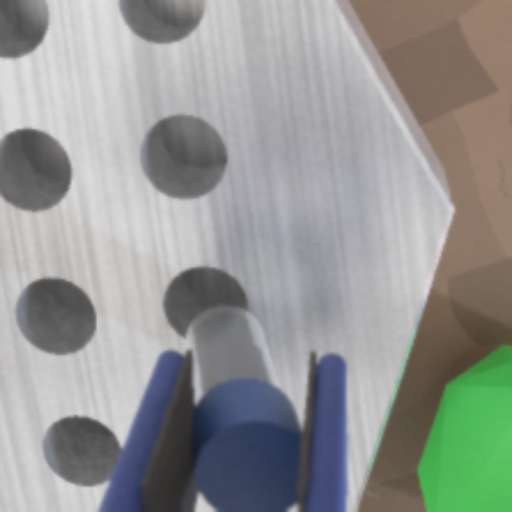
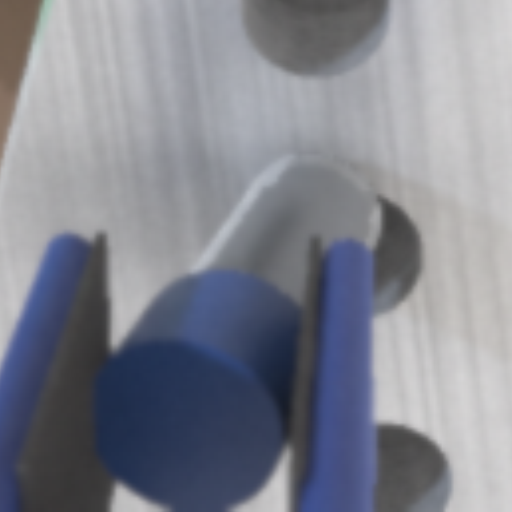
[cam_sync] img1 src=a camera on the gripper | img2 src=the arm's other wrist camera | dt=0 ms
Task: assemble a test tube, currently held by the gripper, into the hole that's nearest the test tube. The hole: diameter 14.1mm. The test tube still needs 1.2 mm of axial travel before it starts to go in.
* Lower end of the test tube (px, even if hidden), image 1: (224, 338)
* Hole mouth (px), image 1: (205, 306)
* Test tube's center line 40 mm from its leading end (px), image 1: (248, 448)
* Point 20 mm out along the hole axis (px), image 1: (190, 352)
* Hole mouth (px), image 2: (349, 256)
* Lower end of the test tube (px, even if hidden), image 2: (316, 210)
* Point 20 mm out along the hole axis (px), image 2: (345, 344)
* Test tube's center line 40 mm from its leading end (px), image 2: (206, 390)
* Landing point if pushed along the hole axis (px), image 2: (317, 206)
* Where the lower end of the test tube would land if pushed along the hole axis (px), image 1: (225, 336)

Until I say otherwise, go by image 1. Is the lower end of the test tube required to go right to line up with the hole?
No

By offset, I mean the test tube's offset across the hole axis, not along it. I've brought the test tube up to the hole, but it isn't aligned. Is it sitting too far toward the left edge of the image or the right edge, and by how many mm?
The right edge, 4.4 mm

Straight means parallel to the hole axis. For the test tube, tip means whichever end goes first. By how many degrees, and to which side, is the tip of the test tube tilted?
10° to the left

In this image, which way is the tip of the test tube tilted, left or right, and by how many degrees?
Left, 10 degrees

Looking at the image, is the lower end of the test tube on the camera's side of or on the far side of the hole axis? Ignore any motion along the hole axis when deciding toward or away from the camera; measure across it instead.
Far side

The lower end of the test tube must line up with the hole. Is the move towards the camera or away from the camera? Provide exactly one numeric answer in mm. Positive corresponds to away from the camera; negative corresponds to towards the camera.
-4.1

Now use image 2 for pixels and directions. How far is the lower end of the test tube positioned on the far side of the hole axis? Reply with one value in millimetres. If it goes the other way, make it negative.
-5.0

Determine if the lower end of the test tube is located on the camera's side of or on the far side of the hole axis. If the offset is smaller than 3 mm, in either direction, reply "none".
Camera's side
